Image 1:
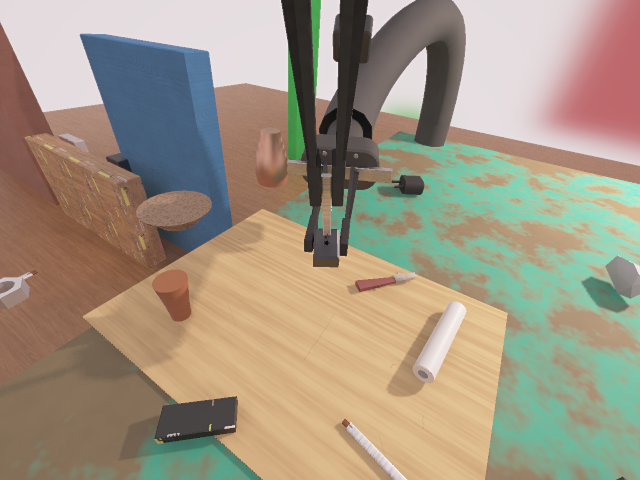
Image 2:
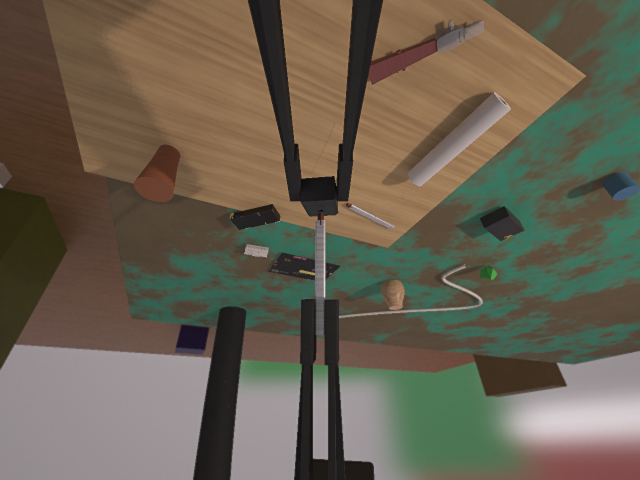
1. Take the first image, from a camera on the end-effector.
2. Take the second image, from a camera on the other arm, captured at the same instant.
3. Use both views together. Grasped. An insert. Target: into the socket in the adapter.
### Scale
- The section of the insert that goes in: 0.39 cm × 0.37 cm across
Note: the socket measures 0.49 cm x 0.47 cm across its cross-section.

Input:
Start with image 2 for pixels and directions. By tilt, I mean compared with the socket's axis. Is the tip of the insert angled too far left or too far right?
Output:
Too far right

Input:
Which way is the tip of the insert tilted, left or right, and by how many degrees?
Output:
Right, 2 degrees

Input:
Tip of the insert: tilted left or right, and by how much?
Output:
Right by 2°

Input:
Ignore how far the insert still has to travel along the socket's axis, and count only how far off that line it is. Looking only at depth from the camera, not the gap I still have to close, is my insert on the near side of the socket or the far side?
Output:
It's on the near side.

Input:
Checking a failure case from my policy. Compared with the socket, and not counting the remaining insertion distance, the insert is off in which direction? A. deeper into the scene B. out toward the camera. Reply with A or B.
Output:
B
